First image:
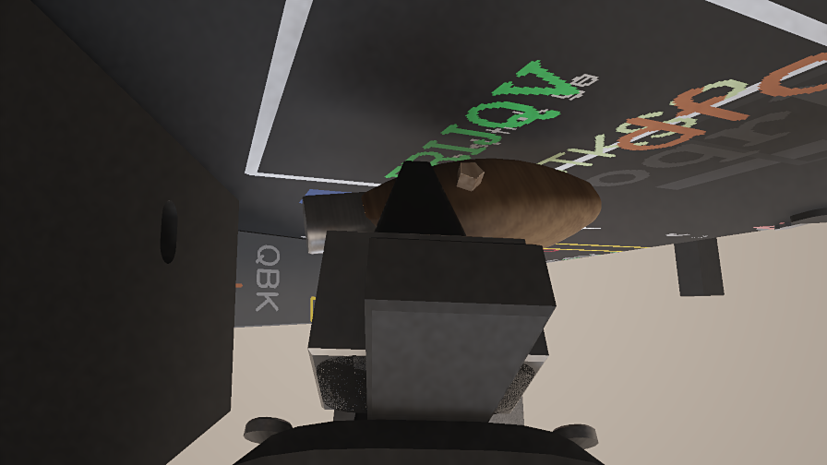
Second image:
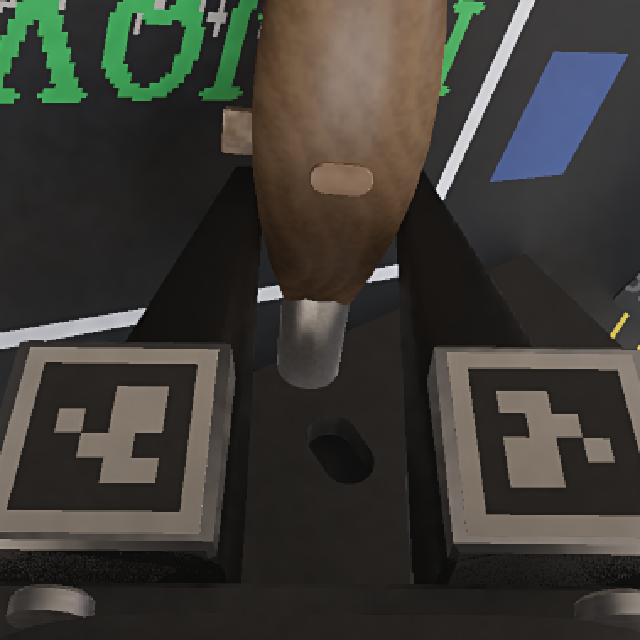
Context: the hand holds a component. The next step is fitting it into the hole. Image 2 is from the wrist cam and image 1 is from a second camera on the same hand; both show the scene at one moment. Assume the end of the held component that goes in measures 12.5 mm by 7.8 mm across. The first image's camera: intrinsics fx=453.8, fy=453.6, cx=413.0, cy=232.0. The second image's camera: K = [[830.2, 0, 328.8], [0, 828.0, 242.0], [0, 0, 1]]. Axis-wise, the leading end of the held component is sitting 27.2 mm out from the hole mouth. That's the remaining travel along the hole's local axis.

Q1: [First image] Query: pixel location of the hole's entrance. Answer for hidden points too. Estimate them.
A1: (169, 231)
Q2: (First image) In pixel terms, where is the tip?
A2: (305, 224)
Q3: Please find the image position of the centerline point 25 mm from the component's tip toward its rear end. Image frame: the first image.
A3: (428, 214)
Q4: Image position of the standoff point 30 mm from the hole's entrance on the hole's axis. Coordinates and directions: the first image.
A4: (322, 231)
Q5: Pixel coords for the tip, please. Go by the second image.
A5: (307, 355)
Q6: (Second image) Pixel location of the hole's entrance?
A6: (340, 448)
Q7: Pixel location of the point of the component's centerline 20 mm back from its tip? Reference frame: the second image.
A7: (324, 227)
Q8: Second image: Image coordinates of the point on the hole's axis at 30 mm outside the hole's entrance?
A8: (355, 323)
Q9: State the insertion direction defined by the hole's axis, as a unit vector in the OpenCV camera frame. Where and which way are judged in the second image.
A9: [-0.06, 0.71, 0.70]
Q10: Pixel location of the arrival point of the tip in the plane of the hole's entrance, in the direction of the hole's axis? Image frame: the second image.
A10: (300, 466)
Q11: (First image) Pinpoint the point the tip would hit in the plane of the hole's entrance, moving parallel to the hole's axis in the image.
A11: (154, 224)
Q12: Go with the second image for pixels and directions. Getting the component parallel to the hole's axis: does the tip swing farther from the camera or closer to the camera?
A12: farther
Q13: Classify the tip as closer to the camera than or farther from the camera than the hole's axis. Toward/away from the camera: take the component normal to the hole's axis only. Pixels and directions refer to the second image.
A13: closer
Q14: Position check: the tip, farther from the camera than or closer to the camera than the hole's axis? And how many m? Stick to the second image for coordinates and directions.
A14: 0.0037 m closer
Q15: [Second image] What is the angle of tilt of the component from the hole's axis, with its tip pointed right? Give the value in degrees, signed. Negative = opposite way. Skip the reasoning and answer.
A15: -3
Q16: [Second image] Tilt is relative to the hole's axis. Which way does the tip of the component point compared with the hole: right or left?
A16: Left
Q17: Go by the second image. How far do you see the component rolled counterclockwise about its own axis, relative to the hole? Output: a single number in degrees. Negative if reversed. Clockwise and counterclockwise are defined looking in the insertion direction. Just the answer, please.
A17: -31
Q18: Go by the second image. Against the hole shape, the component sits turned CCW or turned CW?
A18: CW
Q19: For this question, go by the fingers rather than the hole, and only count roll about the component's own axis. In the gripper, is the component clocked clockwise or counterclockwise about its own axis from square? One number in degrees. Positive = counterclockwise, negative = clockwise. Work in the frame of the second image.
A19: 1
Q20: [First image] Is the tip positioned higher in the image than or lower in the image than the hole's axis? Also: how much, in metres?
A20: 0.0014 m higher
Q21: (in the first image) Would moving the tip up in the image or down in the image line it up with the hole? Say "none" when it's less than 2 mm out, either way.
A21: none
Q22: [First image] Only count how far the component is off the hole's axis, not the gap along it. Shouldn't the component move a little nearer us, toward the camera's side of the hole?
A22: No
